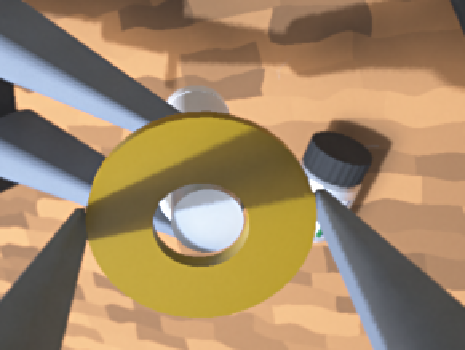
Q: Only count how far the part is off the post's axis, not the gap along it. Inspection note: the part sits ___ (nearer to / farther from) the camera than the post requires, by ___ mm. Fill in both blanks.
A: Nearer to, 1.6 mm

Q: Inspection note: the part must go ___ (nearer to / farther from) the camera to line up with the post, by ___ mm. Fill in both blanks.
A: Farther from, 1.6 mm

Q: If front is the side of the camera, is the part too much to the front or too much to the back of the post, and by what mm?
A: Too much to the front, 1.6 mm.

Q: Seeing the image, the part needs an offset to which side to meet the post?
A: The right

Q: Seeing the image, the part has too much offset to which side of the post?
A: The left

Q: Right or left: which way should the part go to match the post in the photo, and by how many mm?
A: Right, 1.6 mm
